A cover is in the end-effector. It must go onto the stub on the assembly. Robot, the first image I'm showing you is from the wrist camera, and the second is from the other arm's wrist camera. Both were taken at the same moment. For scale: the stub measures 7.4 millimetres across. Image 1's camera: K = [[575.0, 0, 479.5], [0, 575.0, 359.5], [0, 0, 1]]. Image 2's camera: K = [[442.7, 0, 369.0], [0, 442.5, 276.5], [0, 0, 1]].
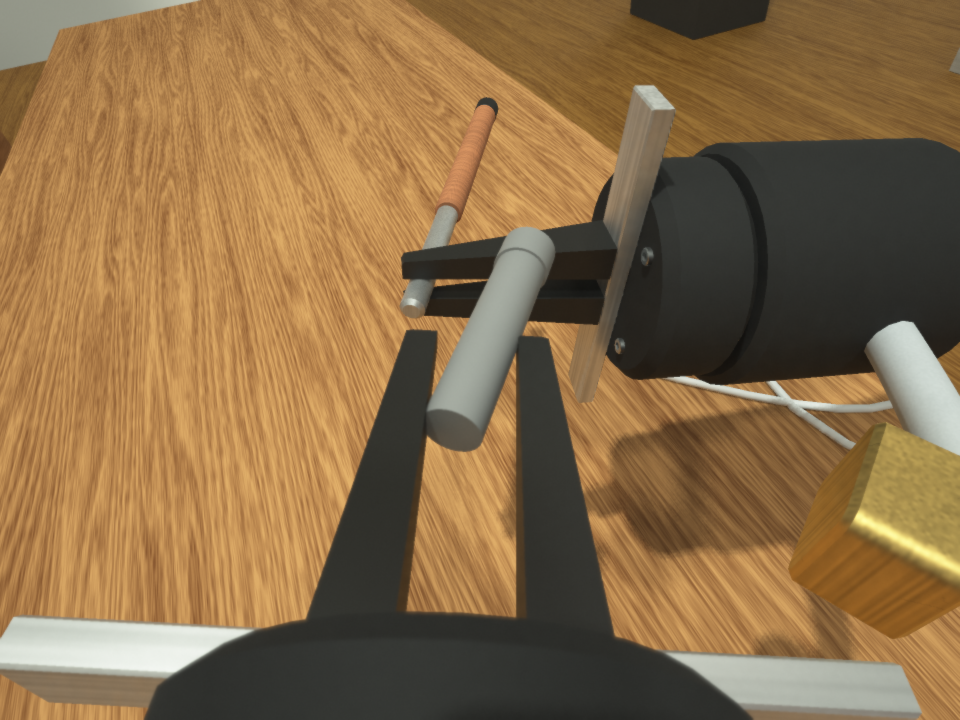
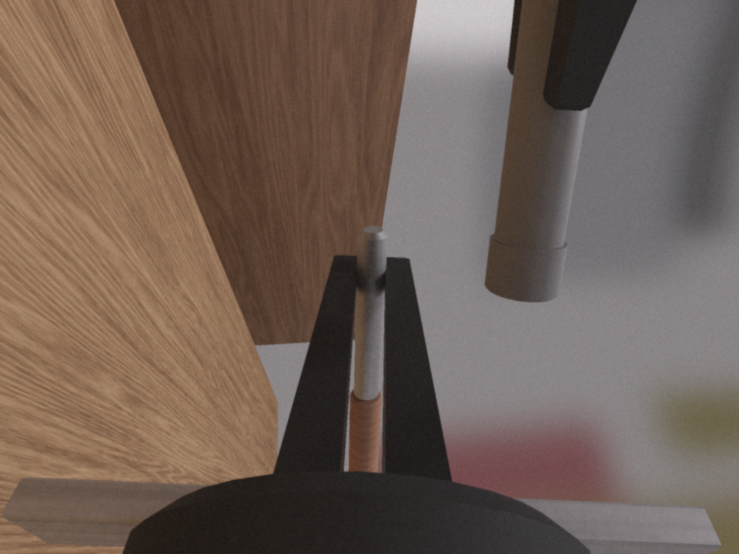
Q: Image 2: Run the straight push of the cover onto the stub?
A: Not yet. Tilt the cover's back end 2° right and 8° towards the camera, pivoting on its leading end. Shift the cover 31 mm left and 26 mm away from the camera. Then guide it straight on.
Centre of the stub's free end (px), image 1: [411, 311]
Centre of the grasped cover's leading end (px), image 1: [529, 249]
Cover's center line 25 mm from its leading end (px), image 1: [501, 314]
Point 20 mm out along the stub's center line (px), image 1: [392, 361]
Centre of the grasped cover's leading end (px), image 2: [520, 289]
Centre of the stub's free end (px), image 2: [373, 229]
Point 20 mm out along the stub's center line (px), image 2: [376, 145]
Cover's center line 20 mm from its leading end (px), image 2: [537, 176]
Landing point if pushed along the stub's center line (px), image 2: [518, 297]
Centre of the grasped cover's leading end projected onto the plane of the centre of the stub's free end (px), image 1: [530, 245]

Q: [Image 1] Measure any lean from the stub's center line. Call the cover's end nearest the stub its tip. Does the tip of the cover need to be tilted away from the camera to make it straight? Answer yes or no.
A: yes
